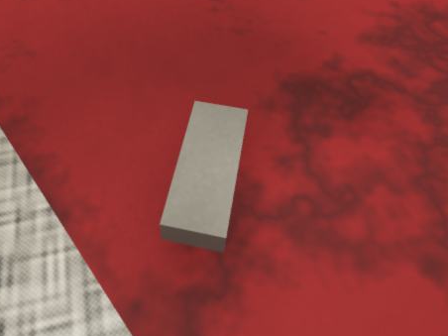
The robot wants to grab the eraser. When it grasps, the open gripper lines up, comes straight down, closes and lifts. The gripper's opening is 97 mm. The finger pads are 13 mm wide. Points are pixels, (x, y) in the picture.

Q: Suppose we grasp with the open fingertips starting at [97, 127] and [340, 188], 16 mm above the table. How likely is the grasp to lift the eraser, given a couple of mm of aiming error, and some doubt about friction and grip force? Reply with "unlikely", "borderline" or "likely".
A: unlikely
